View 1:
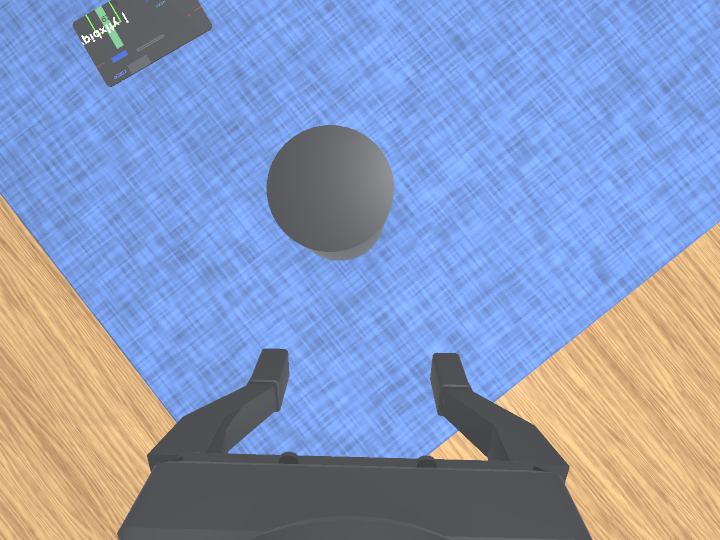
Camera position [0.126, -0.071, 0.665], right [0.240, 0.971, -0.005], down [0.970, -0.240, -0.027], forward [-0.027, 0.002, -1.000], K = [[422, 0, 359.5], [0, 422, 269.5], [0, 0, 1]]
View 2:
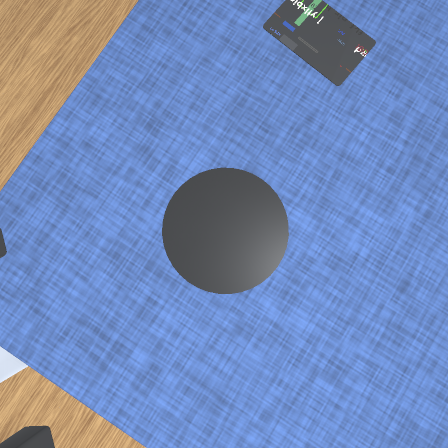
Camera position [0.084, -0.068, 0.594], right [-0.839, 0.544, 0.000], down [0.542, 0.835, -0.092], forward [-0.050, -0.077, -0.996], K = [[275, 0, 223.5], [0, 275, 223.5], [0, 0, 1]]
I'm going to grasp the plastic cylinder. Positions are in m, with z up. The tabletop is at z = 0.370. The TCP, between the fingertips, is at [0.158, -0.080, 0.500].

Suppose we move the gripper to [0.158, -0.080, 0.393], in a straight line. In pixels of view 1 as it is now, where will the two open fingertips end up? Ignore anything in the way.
[318, 330] and [403, 332]

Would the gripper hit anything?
No
